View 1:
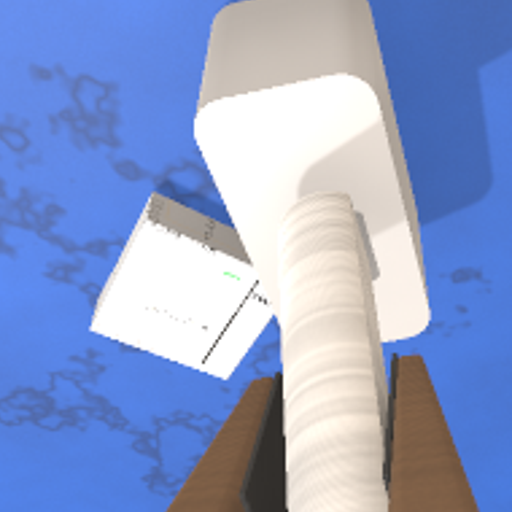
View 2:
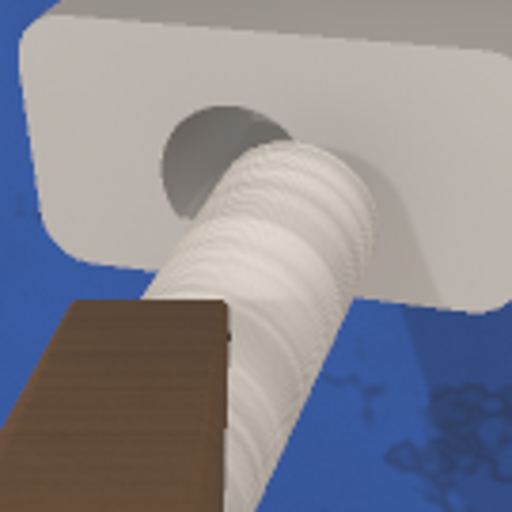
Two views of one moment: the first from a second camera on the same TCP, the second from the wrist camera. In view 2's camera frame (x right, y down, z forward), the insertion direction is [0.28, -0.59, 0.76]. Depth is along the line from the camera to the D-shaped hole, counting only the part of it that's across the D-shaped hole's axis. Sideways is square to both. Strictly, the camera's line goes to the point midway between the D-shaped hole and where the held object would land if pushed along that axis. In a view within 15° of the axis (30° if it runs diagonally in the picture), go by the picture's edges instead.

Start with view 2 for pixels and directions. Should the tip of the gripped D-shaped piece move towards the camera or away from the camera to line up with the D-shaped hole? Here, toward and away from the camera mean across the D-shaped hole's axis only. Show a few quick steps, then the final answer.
View 2: leading end at x=296, y=219, D-shaped hole at x=237, y=183
View 1: leading end at x=330, y=236, D-shaped hole at x=344, y=250
Let g be the gap along the axis, d the offset away from view 2's camera, and s the offset to the right in view 2
s ≈ 9.1 mm
In view 2 it looks -1.0 mm out along the axis: 0.52 g + 0.85 d - 0.04 s = -1.0
In view 1 it looks -2.8 mm across the axis (right is positive): 0.94 d + 0.33 s = -2.8
Solving: g = 8.9 mm, d = -6.2 mm
Final answer: Away
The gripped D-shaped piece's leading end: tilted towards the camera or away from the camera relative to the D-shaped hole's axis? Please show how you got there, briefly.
Leading end at x=296, y=219
20 mm back along its center line: x=249, y=303
If it were straight, that would be at x=248, y=295
The difference has a component of 6.6 px away from the camera
At about 6.96 px/mm, that's 6.6 / 6.96 = 0.9 mm
Its rear end leans asin(0.9 / 20) = 3° that way, so its leading end points towards the camera
Final answer: Towards
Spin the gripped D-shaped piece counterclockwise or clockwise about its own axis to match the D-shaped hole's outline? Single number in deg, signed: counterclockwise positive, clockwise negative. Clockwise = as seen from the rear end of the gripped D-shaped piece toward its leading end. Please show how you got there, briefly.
Across its leading end, its midline runs from x=217, y=209 to x=378, y=229
Matched to the D-shaped hole, that would run from x=217, y=210 to x=378, y=229
So it's rolled about 0°
Final answer: 0
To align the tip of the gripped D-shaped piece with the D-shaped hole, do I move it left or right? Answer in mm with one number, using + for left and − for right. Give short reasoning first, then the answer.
Leading end at x=296, y=219, D-shaped hole at x=237, y=183
Gap along the axis ≈ 8.7 mm
Pushed straight in, it lands at x=315, y=190
Its miss has a component of 68.6 px right
Scale that way ≈ 7.5 px/mm
Offset = 68.6 / 7.5 = 9.1 mm
Final answer: 9.1
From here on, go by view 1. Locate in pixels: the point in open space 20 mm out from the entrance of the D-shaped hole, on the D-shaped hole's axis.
x=346, y=311
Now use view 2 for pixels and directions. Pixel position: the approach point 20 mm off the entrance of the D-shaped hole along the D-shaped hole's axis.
x=186, y=251
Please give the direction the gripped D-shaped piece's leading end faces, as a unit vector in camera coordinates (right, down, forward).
[0.28, -0.63, 0.72]
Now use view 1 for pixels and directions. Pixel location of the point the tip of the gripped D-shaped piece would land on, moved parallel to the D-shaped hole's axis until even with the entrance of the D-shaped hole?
x=330, y=210
